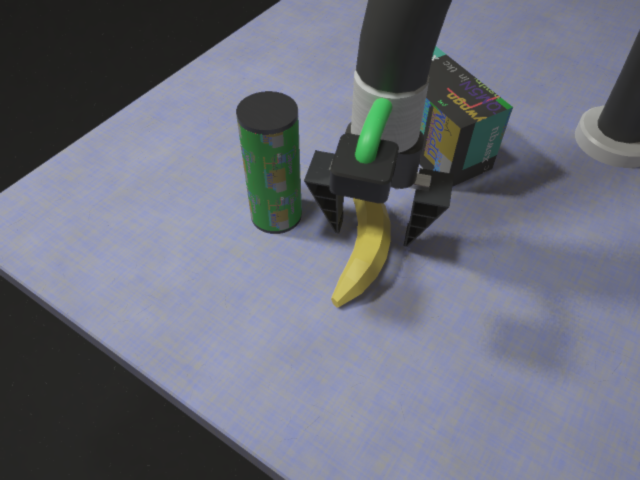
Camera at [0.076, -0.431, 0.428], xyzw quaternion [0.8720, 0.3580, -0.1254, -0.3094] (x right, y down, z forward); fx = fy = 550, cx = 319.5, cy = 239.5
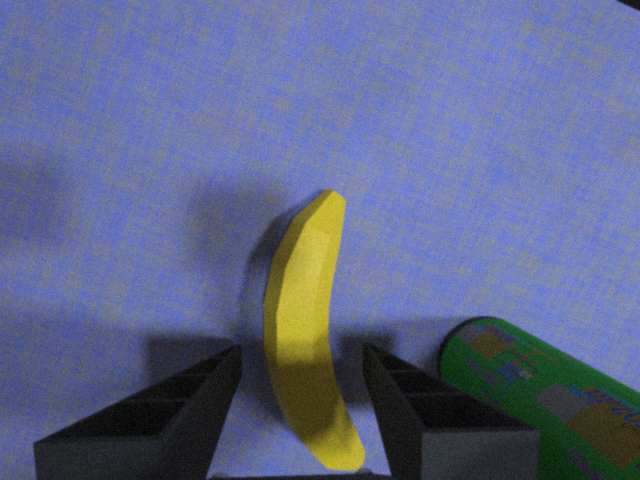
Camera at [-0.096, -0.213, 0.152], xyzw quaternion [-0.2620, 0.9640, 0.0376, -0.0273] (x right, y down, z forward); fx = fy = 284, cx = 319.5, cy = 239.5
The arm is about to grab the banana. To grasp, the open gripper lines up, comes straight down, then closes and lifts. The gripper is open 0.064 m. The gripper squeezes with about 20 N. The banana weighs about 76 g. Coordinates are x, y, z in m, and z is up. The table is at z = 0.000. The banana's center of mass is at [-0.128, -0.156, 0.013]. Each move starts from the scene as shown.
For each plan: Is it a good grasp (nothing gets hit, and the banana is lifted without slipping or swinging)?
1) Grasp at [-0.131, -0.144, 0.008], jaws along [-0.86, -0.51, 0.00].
Yes
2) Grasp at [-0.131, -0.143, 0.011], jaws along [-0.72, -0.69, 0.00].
Yes
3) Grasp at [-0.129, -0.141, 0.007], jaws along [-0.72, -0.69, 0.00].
Yes
